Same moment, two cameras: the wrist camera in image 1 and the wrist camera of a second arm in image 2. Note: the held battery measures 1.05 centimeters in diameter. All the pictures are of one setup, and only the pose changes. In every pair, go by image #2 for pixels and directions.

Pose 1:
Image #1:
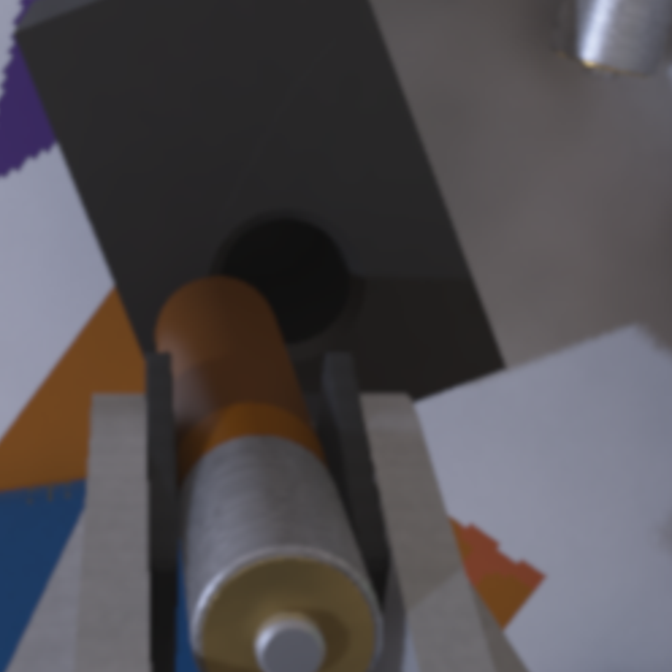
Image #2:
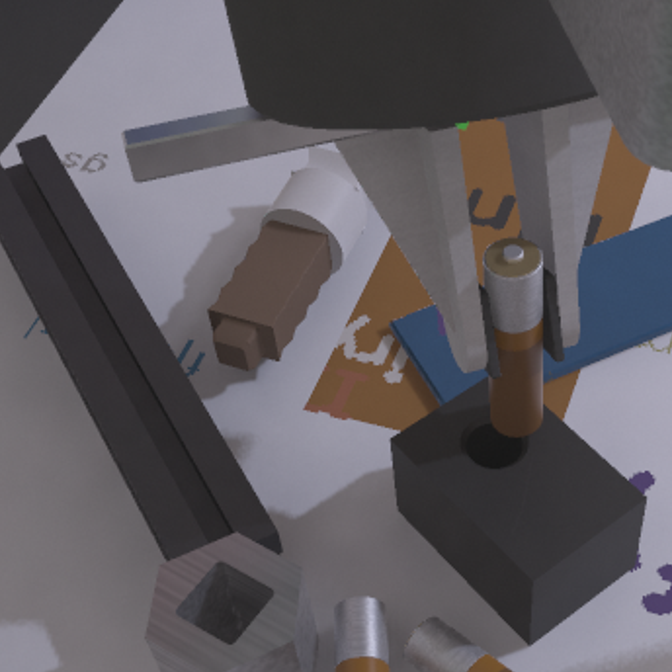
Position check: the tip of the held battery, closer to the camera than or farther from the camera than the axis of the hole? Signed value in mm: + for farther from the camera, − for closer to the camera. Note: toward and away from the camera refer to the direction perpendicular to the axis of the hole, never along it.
6

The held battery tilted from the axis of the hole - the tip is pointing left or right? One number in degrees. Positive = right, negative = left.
2

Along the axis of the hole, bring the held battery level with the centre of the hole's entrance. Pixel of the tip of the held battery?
[516, 418]

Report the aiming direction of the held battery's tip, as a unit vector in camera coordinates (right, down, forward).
[0.00, 0.58, 0.82]

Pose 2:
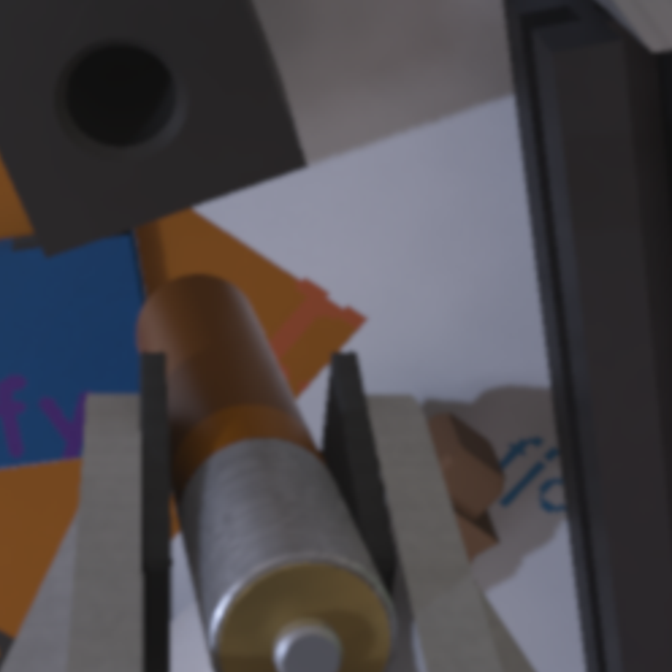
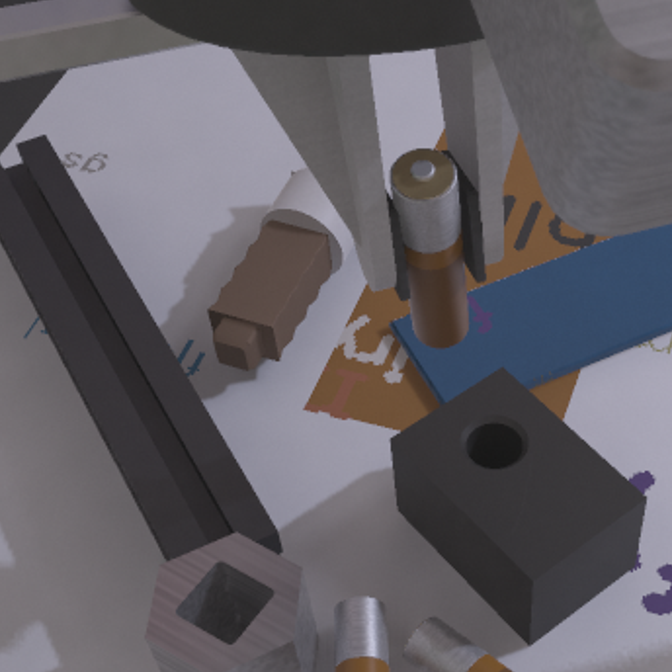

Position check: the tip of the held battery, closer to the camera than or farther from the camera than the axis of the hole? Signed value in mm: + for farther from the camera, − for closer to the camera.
9

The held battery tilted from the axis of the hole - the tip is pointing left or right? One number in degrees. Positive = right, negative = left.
2

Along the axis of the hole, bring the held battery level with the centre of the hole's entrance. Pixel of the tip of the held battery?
[445, 408]

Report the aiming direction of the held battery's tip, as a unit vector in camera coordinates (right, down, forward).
[0.00, 0.40, 0.92]

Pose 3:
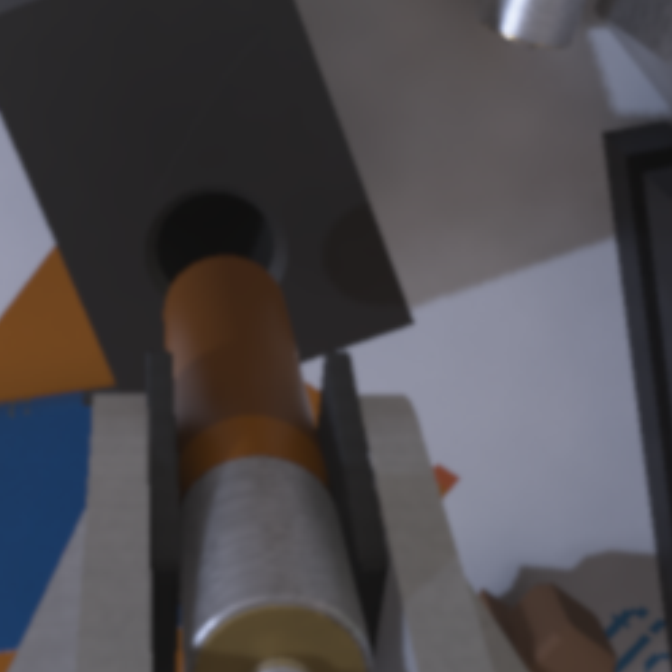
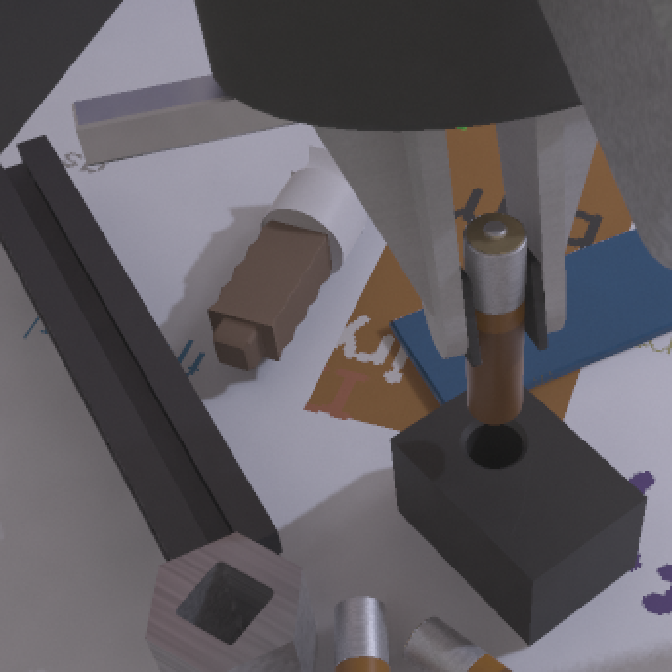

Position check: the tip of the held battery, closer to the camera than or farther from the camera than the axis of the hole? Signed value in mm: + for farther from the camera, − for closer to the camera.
0

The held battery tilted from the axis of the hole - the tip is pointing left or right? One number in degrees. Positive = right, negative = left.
0

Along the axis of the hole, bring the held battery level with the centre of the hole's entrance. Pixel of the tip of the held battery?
[494, 442]

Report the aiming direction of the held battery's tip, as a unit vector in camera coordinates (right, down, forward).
[-0.03, 0.57, 0.82]

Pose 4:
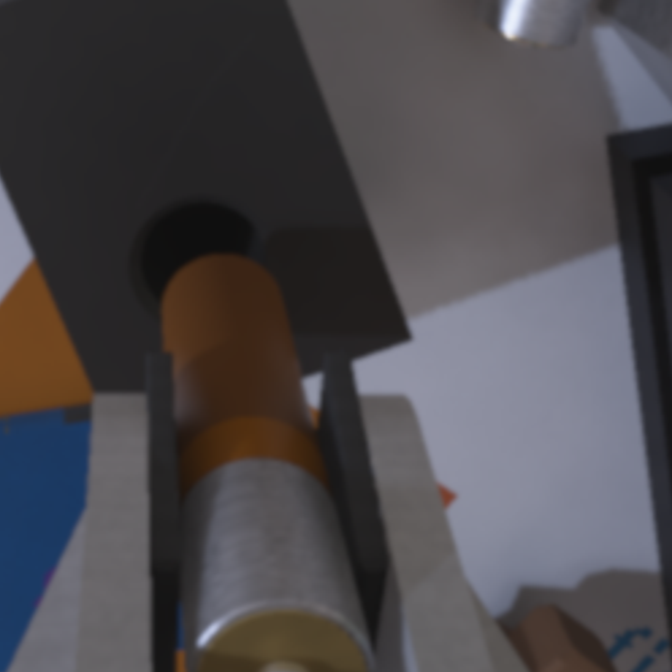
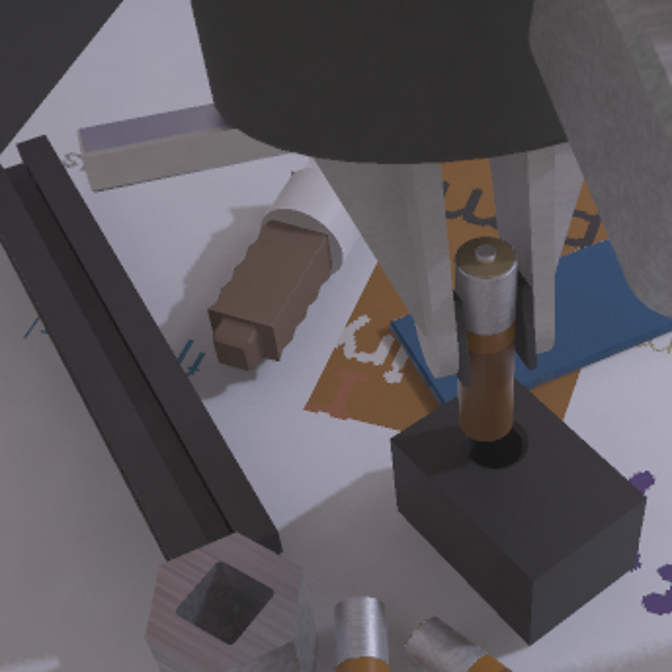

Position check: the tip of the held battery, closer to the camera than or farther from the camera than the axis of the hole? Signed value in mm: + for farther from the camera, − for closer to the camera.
1

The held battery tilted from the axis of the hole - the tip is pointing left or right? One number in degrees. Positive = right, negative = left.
0

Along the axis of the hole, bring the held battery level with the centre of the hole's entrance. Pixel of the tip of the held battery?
[486, 438]

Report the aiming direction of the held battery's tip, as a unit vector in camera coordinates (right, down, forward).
[-0.03, 0.57, 0.82]

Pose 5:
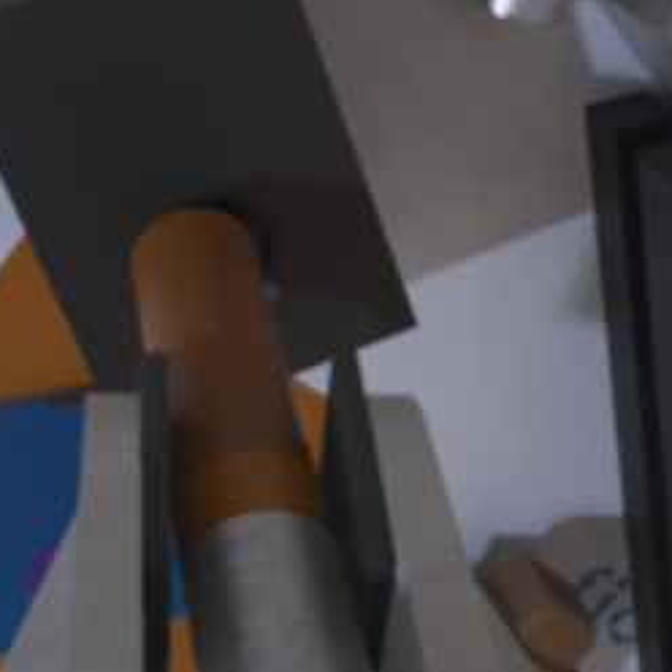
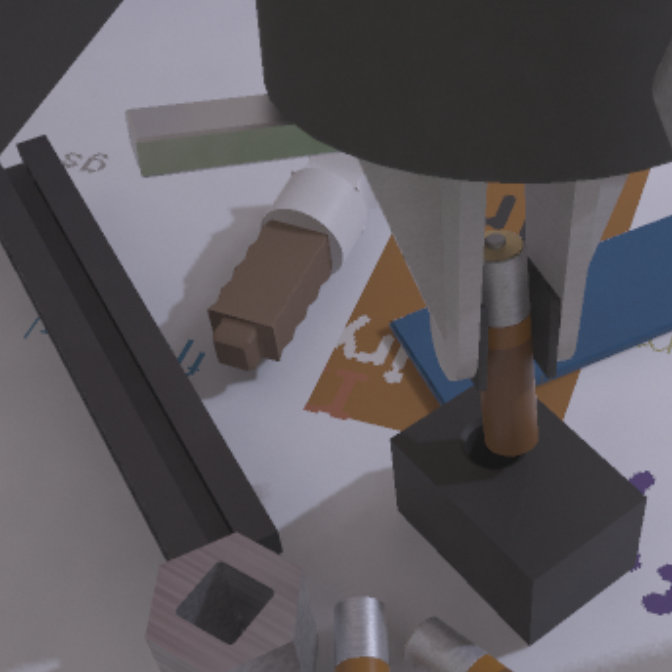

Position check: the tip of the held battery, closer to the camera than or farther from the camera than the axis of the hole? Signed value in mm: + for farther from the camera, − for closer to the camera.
-2

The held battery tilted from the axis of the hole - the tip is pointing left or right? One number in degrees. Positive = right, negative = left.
4

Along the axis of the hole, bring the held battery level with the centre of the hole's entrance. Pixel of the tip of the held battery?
[511, 451]

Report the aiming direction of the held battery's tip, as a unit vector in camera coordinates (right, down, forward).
[0.05, 0.72, 0.69]

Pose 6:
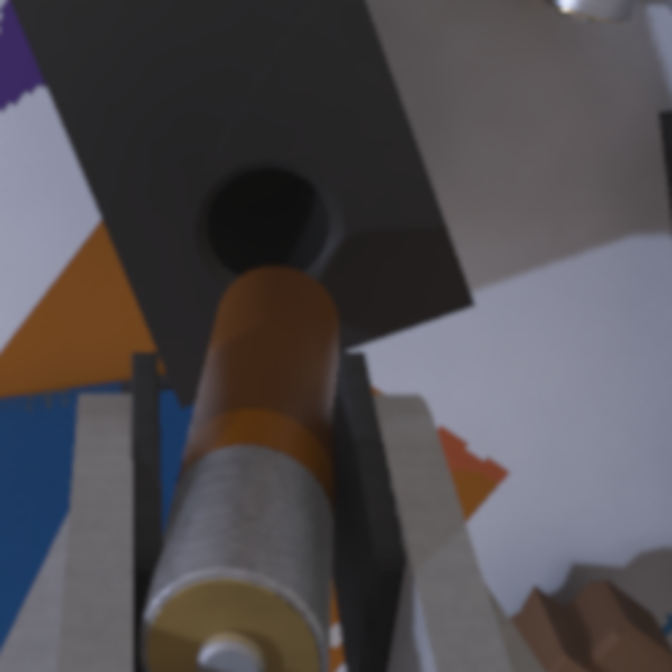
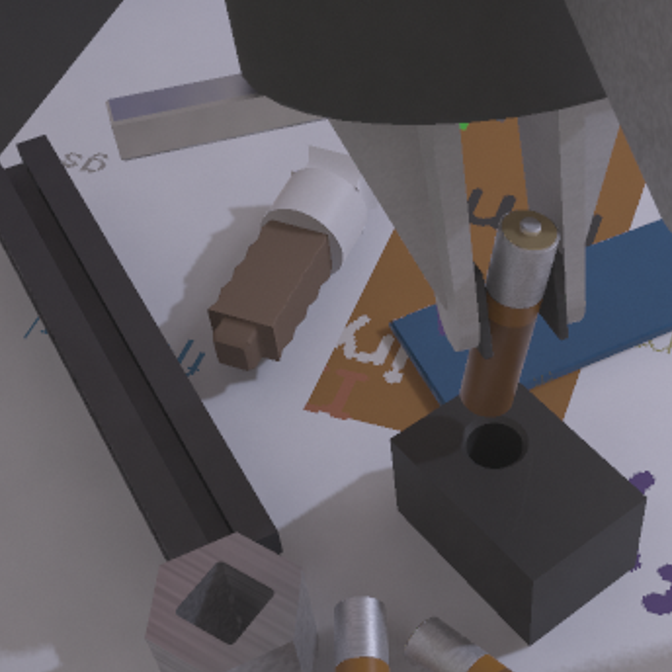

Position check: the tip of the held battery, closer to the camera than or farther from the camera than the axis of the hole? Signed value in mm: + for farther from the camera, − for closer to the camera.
5

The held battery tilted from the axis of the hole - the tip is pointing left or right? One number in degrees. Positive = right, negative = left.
-10

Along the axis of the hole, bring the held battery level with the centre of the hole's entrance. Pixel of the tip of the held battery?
[486, 423]

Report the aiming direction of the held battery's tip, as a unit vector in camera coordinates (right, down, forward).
[-0.19, 0.57, 0.80]
